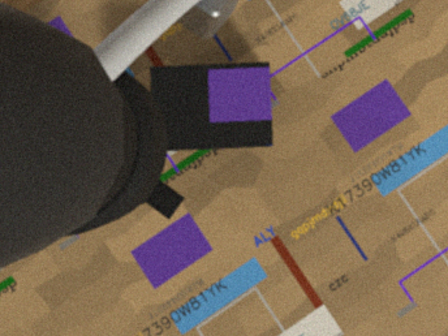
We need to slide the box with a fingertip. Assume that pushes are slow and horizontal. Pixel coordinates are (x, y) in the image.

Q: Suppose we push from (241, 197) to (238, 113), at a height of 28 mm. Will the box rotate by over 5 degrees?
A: Yes.
